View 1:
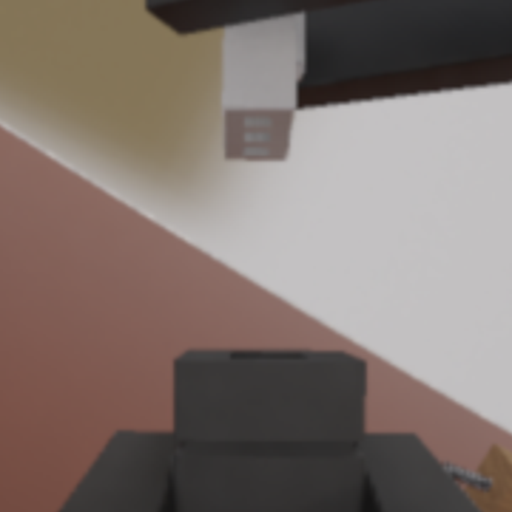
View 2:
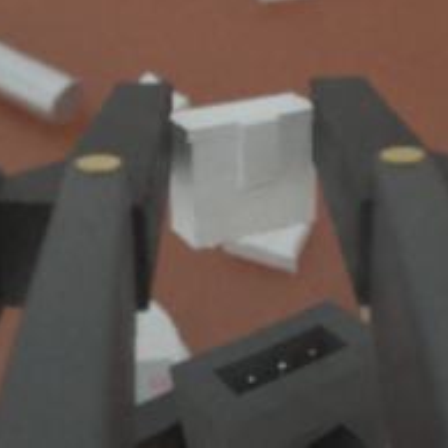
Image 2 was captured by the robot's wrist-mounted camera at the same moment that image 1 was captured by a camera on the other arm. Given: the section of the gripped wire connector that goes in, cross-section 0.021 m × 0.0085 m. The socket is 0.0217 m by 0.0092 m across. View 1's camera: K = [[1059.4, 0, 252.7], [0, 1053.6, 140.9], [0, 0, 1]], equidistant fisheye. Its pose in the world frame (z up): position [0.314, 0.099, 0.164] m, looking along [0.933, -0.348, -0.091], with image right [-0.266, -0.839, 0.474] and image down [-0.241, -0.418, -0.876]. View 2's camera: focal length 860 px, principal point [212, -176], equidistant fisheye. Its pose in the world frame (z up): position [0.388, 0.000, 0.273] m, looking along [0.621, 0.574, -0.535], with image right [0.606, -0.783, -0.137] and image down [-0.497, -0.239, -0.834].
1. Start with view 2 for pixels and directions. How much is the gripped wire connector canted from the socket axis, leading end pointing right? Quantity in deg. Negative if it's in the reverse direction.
-8
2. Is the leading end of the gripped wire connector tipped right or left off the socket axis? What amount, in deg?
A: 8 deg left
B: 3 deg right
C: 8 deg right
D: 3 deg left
A
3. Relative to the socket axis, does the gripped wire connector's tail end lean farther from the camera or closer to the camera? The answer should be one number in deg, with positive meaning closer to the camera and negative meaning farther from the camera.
-3
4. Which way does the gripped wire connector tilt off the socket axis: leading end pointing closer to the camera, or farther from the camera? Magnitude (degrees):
Closer, 3 deg
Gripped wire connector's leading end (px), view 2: [244, 226]
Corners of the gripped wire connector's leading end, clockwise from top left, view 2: [172, 229], [287, 204], [315, 221], [195, 250]
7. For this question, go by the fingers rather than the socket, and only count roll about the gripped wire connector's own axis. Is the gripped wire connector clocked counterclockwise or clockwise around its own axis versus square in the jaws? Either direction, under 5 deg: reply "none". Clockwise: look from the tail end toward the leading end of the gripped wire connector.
Counterclockwise
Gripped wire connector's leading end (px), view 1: [257, 137]
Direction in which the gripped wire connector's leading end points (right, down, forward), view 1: [-0.01, 0.95, -0.31]
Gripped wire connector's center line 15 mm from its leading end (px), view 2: [243, 139]
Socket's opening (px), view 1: [267, 354]
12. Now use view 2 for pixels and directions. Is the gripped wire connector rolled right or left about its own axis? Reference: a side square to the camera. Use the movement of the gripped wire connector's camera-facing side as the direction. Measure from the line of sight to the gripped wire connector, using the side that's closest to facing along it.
Right
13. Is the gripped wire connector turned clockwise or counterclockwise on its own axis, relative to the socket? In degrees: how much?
0 deg
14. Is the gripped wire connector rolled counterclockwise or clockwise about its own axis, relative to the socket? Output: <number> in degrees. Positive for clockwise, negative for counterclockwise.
0
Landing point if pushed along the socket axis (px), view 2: [267, 358]
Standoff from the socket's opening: 27.2 mm
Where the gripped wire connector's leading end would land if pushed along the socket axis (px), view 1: [255, 355]
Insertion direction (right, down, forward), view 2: [0.16, 0.99, 0.02]
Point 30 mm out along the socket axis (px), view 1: [269, 118]
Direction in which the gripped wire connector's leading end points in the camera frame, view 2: [0.02, 1.00, -0.04]
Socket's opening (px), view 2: [281, 359]
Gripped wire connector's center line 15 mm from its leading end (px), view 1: [258, 28]
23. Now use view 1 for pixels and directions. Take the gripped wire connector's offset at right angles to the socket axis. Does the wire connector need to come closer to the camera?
No.
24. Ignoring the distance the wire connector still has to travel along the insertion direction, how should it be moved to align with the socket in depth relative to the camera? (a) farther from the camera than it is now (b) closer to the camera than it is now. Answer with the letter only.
a
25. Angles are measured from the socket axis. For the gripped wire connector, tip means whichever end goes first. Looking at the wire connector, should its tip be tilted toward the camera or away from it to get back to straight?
away
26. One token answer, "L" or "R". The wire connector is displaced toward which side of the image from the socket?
L
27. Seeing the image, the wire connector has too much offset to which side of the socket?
The left
